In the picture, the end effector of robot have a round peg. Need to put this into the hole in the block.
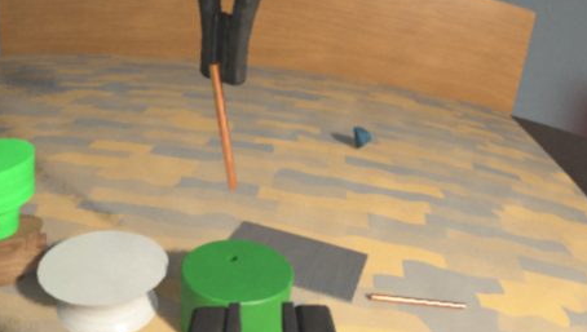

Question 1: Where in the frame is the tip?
(232, 187)
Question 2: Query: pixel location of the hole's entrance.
(231, 258)
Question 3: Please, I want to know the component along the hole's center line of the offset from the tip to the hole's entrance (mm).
40.8 mm
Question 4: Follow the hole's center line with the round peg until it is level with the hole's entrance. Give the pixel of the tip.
(227, 260)
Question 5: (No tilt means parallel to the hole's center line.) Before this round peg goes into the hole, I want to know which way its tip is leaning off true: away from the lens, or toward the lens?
Away from the lens
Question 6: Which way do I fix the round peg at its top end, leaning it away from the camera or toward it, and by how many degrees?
Away from the camera, 12°
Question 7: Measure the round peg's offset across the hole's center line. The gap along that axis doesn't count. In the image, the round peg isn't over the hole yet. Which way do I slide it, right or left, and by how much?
Right, 2.0 mm
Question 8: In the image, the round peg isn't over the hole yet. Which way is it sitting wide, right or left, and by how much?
Left, 2.0 mm
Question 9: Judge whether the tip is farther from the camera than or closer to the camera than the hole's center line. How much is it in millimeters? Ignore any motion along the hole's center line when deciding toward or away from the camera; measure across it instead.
Closer, 2.2 mm
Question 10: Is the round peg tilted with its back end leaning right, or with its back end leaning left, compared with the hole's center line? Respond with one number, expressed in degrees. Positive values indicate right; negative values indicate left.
-10
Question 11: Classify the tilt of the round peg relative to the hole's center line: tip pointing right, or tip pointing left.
Right
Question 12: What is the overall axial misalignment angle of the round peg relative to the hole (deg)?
16°
